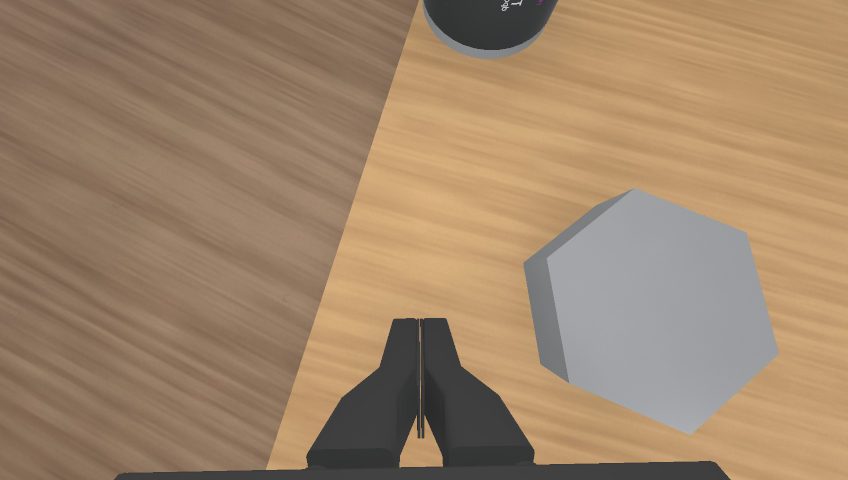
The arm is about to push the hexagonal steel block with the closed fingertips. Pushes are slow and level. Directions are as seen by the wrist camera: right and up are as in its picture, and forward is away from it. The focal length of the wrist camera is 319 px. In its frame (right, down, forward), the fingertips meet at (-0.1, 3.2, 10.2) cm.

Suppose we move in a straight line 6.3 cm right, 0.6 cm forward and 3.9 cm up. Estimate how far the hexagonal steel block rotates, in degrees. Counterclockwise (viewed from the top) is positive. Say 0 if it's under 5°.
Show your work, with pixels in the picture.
The push goes from (420, 341) to (606, 221).
In the picture, it goes mostly right.
The center of mass is at (636, 303).
The push's line passes above the center of mass.
Pushing right, above the center of mass, turns it clockwise.
Answer: -23
